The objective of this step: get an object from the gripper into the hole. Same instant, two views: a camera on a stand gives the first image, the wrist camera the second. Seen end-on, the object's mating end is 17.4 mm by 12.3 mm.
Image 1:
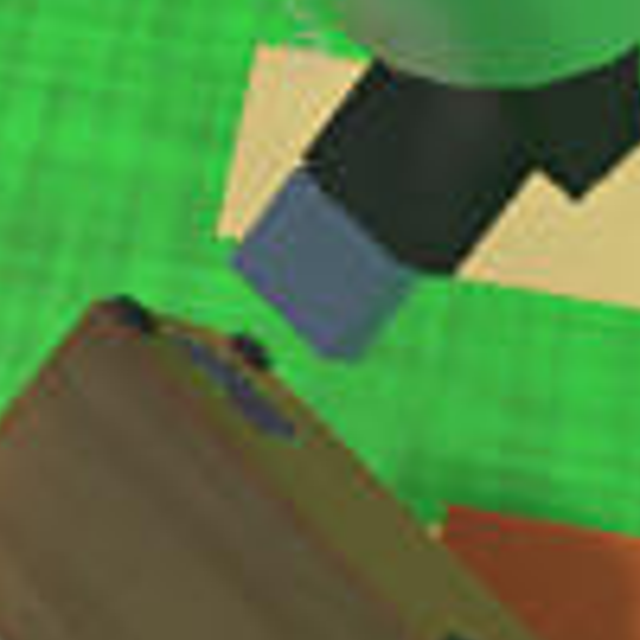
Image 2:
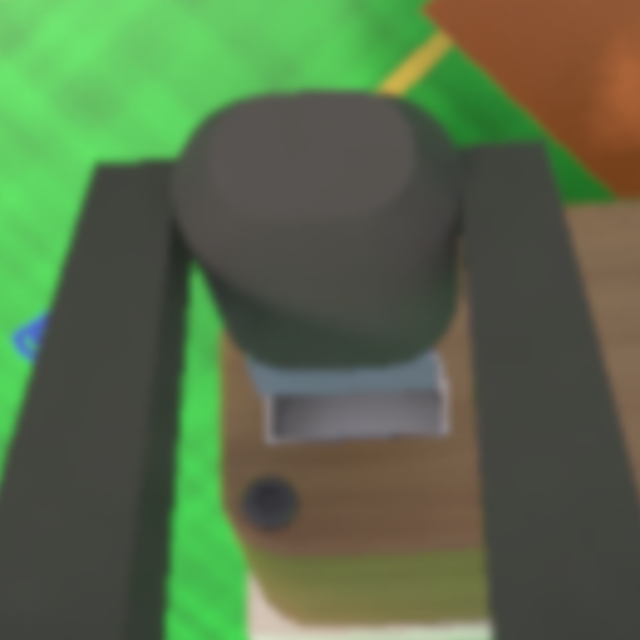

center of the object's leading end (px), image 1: (301, 314)
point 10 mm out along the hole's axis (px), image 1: (294, 322)
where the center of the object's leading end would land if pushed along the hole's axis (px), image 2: (352, 374)
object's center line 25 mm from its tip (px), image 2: (330, 258)
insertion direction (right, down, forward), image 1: [-0.62, 0.76, 0.18]
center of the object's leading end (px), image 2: (345, 334)
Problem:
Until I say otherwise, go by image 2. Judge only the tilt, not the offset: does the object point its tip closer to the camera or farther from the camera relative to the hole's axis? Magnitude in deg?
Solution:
7° farther
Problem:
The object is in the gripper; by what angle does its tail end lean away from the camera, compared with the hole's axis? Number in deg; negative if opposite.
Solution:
-7
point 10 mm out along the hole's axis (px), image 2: (349, 345)
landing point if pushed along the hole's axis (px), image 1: (240, 388)
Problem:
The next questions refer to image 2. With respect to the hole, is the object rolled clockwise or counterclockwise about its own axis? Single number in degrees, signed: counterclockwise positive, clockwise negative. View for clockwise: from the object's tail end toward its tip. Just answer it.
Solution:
0
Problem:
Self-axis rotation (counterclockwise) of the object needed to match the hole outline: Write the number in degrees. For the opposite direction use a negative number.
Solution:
0
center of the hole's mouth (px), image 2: (356, 380)
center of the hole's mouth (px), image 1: (238, 389)
